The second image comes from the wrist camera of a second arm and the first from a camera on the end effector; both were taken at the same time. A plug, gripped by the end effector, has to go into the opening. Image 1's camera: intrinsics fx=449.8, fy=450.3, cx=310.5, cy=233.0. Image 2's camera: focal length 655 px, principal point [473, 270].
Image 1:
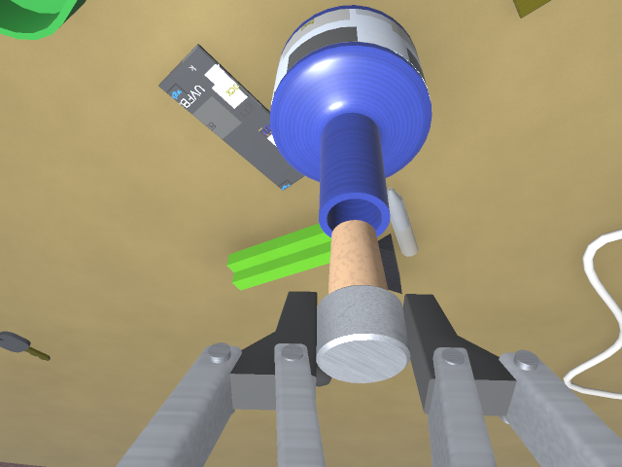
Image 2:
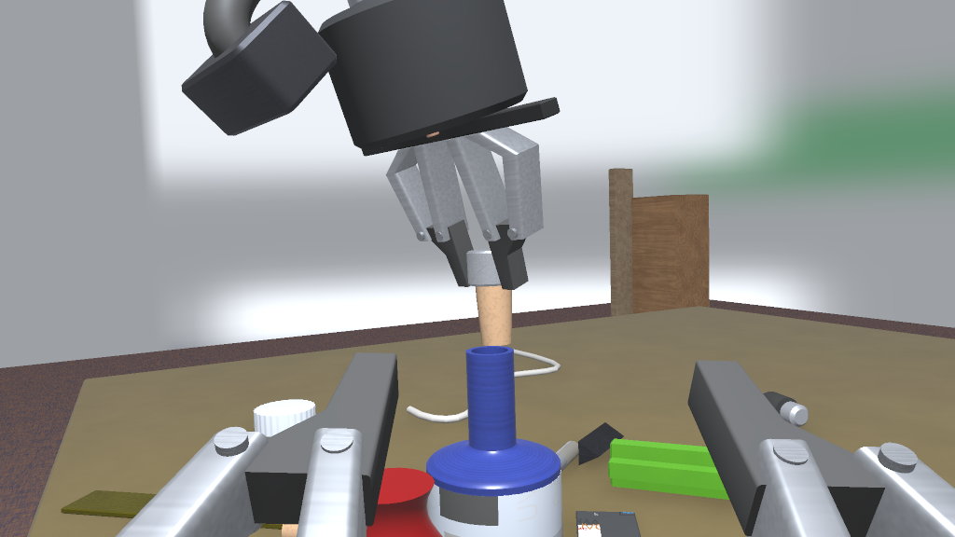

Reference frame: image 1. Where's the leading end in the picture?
[353, 236]
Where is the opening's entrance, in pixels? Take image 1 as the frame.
[354, 219]
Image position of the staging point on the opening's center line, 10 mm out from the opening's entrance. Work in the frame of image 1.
[355, 243]
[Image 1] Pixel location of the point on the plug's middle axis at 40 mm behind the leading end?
[362, 351]
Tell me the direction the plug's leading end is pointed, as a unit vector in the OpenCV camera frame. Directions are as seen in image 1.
[0.01, -0.71, 0.71]
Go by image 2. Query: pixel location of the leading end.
[496, 343]
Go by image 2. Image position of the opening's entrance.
[489, 350]
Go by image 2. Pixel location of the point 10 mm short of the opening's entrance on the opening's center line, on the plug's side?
[489, 328]
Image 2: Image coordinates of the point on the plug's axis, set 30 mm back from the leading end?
[493, 278]
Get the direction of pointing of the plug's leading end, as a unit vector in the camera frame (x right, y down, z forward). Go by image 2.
[0.06, 1.00, 0.07]
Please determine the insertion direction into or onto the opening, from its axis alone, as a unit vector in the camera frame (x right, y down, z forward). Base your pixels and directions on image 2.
[0.03, 1.00, 0.07]
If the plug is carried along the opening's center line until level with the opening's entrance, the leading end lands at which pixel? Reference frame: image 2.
[497, 348]
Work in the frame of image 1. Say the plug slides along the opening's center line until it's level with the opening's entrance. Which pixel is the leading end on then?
[353, 230]
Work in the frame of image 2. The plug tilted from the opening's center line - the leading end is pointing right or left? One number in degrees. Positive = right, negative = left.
+1.6
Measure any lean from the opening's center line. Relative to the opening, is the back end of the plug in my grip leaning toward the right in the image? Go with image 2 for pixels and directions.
No
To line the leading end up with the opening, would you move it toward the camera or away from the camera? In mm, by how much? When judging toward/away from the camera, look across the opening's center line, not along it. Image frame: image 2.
toward, 3 mm
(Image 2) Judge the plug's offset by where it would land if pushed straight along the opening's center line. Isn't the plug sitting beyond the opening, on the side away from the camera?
Yes
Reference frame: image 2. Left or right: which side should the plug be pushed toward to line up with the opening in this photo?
left
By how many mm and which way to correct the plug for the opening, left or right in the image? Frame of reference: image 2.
3 mm left
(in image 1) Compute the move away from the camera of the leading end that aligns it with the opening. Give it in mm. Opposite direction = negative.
-5
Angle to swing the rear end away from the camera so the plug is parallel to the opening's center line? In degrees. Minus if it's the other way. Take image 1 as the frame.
+0.9
